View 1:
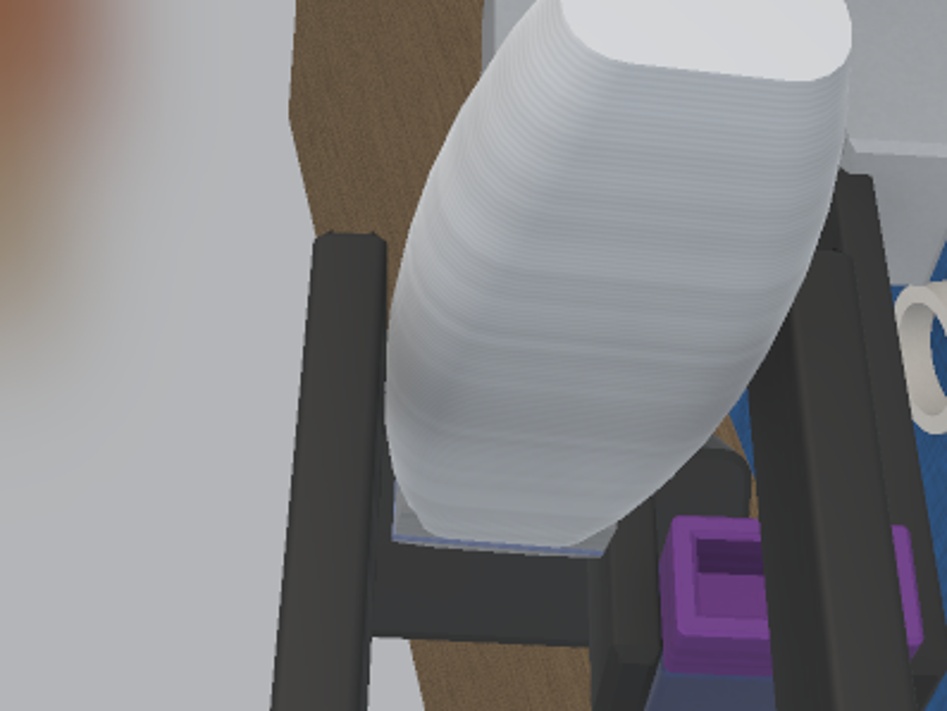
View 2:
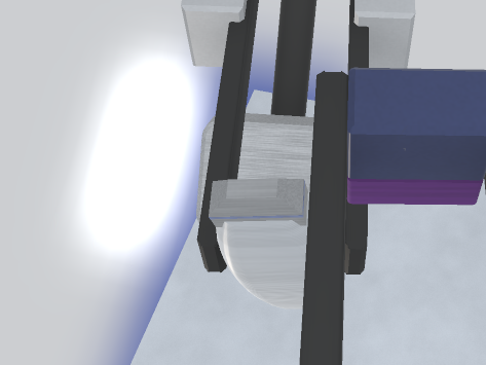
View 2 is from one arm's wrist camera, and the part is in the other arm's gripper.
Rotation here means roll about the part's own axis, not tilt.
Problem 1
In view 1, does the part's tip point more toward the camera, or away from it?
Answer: away
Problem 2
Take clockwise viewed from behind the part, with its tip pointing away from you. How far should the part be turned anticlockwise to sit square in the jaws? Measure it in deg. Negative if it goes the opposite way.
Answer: 0
